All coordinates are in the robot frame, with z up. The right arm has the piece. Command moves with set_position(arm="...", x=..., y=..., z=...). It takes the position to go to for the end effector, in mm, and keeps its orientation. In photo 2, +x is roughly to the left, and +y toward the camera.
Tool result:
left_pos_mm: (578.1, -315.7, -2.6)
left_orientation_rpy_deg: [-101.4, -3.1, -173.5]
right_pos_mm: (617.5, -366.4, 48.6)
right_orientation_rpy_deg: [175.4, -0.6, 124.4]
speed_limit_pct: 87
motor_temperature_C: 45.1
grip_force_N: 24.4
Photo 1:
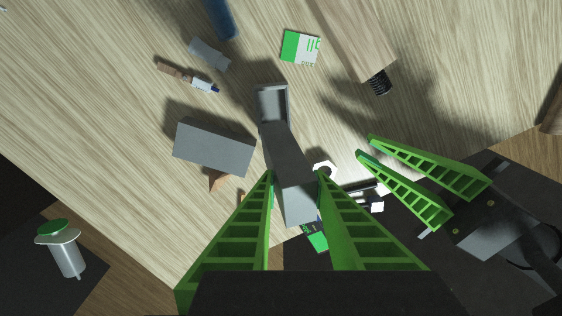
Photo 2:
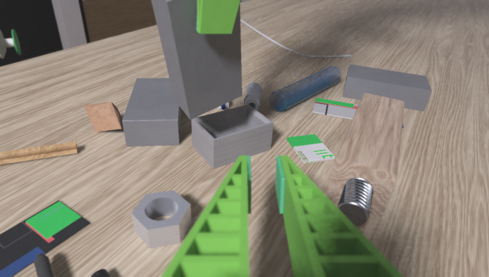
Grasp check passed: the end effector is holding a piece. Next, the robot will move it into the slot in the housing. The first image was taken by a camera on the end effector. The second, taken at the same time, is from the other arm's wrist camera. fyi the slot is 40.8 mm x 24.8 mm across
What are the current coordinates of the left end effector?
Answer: (578.1, -315.7, -2.6)

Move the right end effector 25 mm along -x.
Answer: set_position(arm="right", x=592.5, y=-366.4, z=48.6)
